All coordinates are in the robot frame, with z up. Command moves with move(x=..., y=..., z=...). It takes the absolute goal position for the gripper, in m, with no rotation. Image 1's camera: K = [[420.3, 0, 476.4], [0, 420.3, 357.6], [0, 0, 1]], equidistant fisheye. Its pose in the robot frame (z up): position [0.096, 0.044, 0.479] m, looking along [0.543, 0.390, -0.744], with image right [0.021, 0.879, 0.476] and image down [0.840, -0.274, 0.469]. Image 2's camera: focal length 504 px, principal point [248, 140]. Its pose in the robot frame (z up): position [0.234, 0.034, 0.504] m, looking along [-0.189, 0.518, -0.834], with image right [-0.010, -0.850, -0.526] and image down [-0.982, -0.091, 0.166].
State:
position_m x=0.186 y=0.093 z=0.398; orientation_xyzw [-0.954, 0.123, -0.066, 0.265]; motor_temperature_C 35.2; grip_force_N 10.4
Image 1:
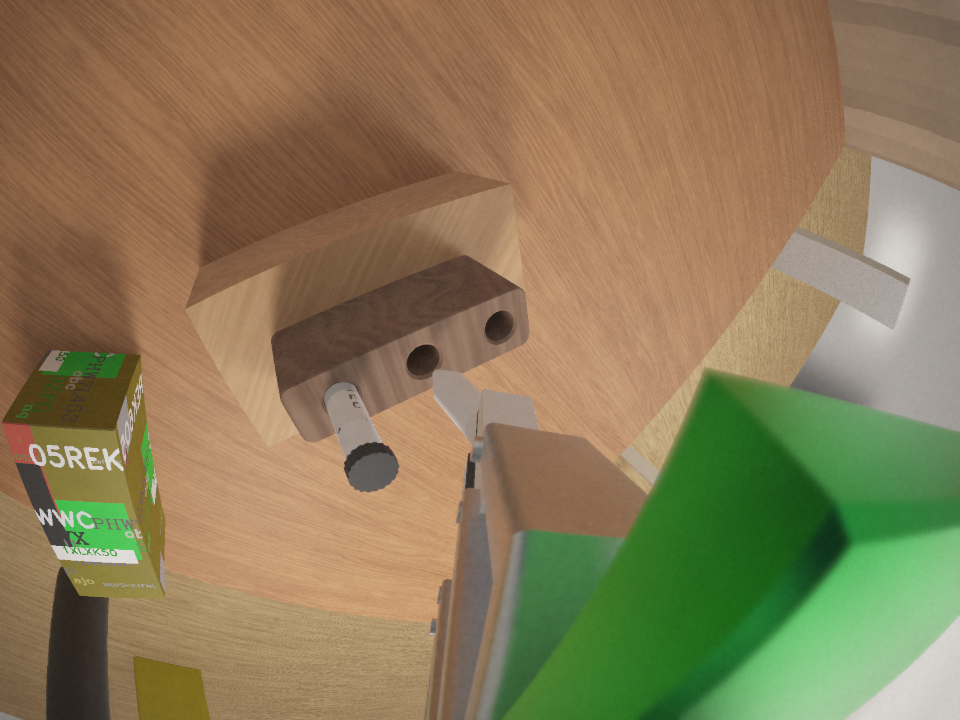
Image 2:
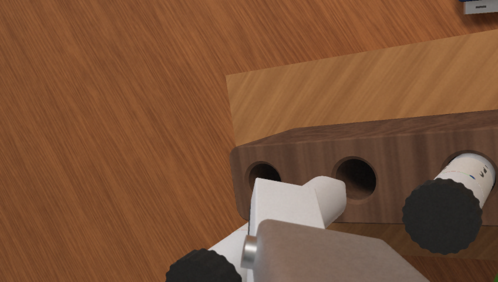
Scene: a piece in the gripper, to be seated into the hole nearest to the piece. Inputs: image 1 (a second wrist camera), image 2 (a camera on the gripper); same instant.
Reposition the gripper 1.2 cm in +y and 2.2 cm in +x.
move(x=0.208, y=0.105, z=0.398)
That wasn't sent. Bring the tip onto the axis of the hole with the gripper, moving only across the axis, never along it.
move(x=0.186, y=0.092, z=0.398)
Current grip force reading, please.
10.4 N
